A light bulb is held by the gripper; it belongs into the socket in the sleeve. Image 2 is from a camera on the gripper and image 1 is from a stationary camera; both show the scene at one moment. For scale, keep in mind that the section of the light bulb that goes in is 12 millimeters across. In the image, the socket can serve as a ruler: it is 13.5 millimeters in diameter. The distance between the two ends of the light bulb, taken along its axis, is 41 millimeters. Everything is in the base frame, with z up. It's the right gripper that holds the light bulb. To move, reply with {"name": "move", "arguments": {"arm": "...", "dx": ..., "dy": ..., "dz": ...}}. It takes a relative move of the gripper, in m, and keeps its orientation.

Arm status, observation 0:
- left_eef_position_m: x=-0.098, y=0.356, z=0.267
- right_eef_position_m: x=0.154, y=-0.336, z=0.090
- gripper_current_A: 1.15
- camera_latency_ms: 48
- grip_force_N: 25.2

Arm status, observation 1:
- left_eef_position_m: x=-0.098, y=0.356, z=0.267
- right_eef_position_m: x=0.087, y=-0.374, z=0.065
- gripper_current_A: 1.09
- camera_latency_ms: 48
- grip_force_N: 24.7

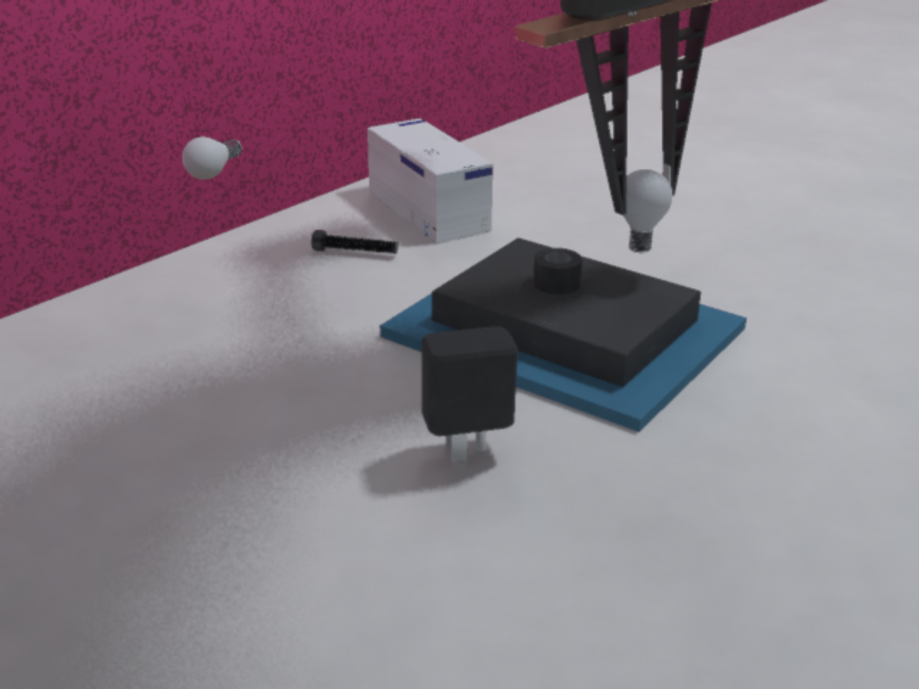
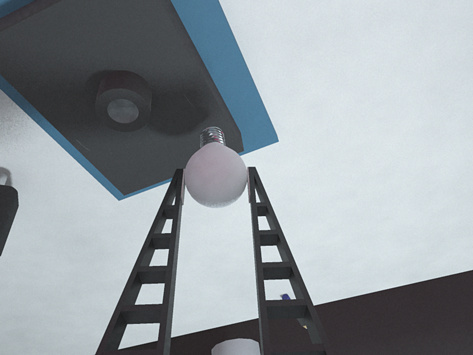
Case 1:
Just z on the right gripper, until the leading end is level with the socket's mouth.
{"name": "move", "arguments": {"arm": "right", "dx": 0.000, "dy": 0.000, "dz": -0.002}}
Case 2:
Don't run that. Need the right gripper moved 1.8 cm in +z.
{"name": "move", "arguments": {"arm": "right", "dx": 0.000, "dy": 0.000, "dz": 0.018}}
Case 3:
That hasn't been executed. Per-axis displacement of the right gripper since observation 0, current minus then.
x=-0.067, y=-0.038, z=-0.025
